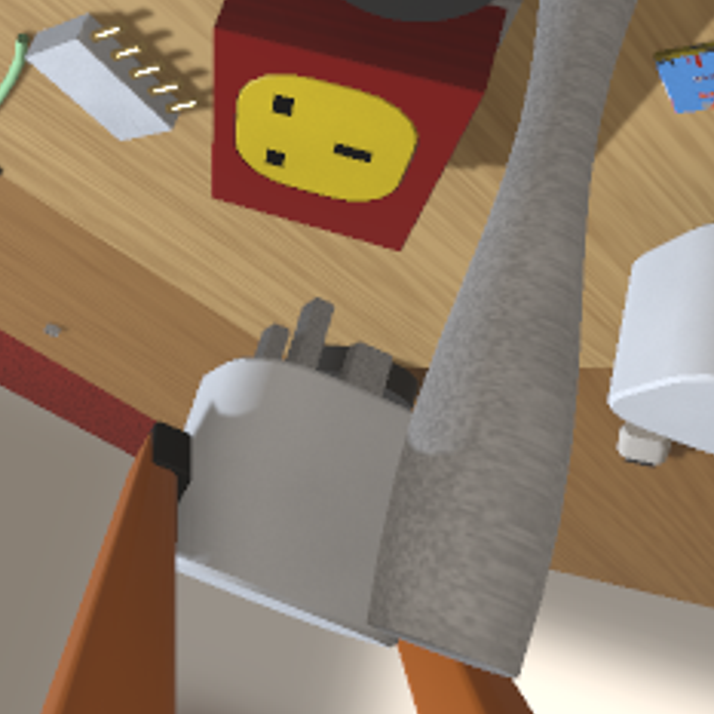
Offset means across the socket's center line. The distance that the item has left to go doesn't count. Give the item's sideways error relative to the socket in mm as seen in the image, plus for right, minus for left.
+15.9 mm
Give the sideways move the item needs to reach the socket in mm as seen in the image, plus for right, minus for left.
-15.9 mm
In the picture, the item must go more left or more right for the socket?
More left
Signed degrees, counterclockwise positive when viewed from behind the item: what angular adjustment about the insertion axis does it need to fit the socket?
+17
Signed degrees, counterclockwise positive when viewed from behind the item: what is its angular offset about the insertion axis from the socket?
-17
